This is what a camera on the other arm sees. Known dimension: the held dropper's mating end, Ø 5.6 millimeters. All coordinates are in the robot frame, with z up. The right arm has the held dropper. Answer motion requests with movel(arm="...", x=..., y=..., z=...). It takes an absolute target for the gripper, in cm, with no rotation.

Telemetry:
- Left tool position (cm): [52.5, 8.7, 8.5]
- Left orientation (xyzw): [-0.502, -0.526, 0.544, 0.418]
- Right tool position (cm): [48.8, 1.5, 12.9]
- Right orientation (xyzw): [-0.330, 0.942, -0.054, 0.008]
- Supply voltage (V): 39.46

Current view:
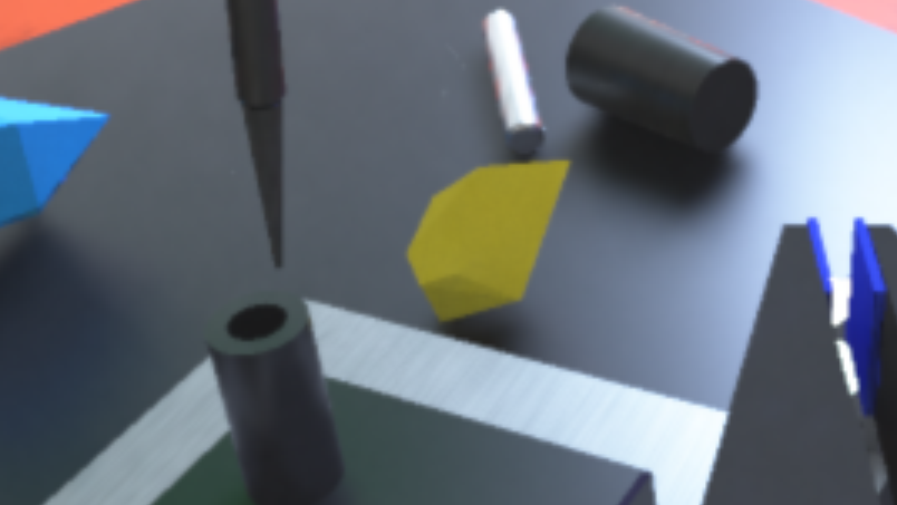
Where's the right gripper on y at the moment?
1.5

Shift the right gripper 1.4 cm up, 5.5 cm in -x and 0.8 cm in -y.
movel(arm="right", x=43.3, y=0.7, z=14.3)

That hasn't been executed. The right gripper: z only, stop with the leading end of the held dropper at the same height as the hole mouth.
movel(arm="right", x=48.8, y=1.5, z=12.1)

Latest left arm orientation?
[-0.502, -0.526, 0.544, 0.418]
